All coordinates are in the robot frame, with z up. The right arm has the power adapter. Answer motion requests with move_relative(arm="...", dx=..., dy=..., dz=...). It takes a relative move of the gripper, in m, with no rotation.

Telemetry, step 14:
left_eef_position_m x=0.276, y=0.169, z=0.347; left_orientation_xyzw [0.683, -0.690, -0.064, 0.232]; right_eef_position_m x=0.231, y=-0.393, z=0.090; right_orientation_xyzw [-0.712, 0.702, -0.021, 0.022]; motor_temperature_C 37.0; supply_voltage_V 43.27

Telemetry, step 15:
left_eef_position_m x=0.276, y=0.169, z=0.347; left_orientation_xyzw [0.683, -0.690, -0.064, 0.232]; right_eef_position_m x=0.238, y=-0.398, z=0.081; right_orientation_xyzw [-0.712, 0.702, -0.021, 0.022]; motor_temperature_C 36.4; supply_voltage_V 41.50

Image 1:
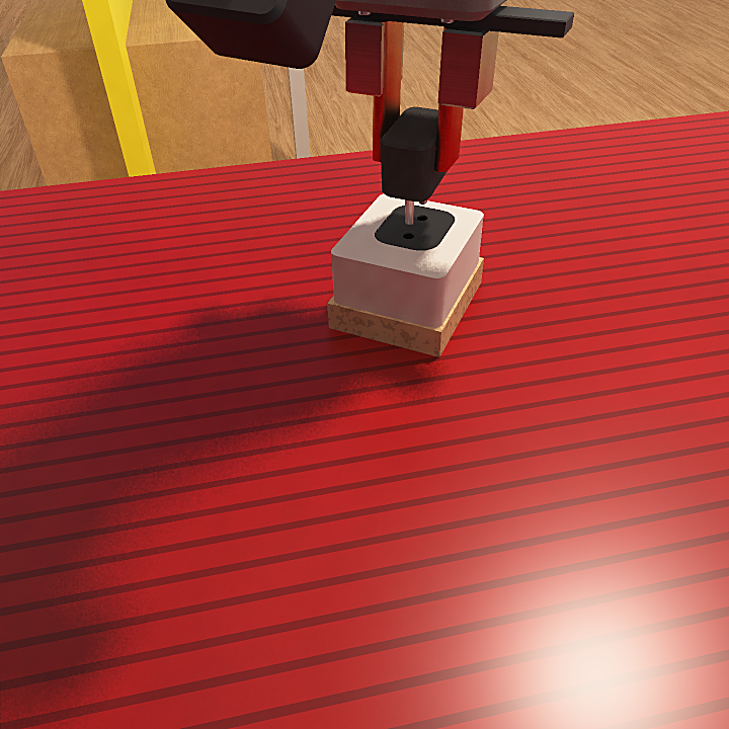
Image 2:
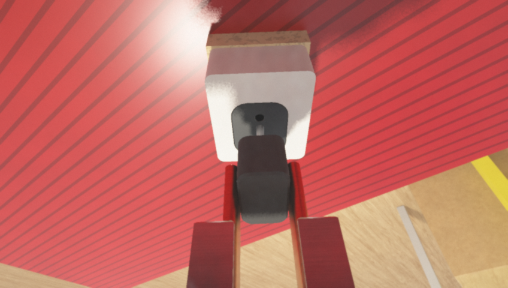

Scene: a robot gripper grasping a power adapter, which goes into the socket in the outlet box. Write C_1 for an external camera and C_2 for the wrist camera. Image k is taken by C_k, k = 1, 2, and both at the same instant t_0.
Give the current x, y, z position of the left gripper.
x=0.276, y=0.169, z=0.347
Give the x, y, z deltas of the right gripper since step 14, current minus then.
x=0.007, y=-0.005, z=-0.009
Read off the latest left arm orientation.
[0.683, -0.690, -0.064, 0.232]
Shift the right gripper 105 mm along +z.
move_relative(arm="right", dx=0.000, dy=0.000, dz=0.105)
